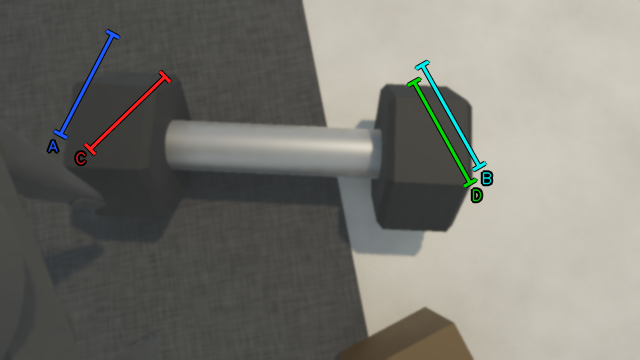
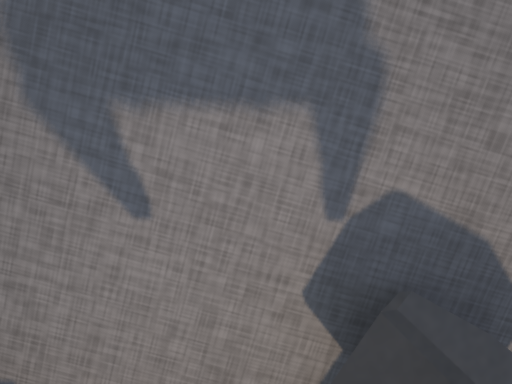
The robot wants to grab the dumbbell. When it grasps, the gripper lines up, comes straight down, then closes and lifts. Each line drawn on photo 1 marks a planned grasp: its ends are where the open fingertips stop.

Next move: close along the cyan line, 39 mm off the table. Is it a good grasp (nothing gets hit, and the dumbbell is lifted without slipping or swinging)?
No
